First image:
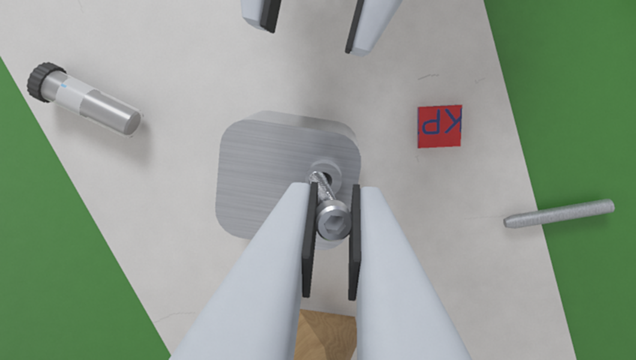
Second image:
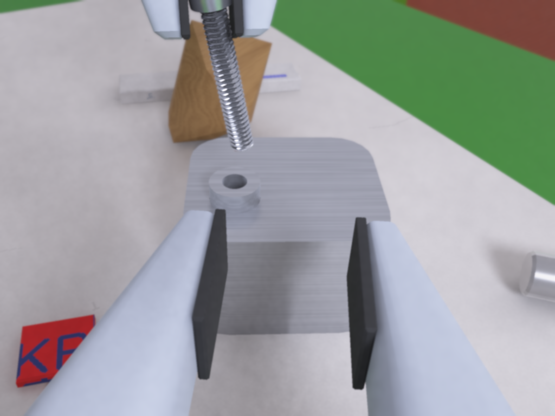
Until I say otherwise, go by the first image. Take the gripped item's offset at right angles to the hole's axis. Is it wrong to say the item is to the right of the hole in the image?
Yes
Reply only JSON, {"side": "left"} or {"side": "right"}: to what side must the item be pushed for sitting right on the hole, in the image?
{"side": "right"}
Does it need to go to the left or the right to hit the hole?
right
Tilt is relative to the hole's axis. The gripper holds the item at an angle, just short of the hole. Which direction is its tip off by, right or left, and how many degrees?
Left, 9 degrees
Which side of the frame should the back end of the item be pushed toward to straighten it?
Left
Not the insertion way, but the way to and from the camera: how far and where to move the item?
4.1 mm farther from the camera
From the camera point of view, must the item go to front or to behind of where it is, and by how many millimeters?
To behind, 4.1 mm
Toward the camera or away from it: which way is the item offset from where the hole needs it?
Toward
